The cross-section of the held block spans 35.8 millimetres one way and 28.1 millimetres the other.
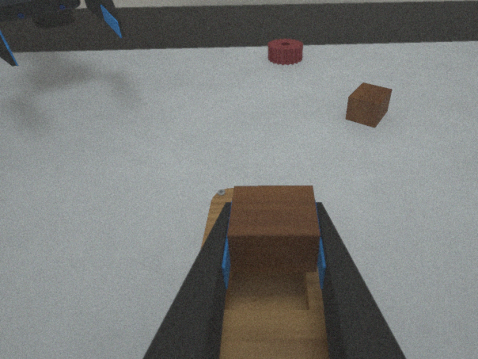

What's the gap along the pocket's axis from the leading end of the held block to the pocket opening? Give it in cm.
1.6 cm
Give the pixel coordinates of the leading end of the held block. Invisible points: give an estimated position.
[273, 245]
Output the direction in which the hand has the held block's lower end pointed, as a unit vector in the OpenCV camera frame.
[0.01, 0.84, 0.55]
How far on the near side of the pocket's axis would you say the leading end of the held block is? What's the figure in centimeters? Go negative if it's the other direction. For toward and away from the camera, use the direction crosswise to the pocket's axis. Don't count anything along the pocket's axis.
-0.7
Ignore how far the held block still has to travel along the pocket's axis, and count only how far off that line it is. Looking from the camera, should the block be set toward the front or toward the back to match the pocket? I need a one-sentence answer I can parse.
It should be set toward the front.
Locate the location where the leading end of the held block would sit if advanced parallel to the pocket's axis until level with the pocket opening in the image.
[273, 266]
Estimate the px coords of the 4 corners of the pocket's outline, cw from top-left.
[231, 252], [304, 252], [309, 310], [224, 310]
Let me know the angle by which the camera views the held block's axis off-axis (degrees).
38 deg
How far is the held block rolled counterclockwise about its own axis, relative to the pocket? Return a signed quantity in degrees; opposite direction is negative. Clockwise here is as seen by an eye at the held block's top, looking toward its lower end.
0
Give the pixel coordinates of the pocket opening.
[267, 278]
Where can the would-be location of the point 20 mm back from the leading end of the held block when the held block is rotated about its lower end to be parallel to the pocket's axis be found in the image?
[273, 214]
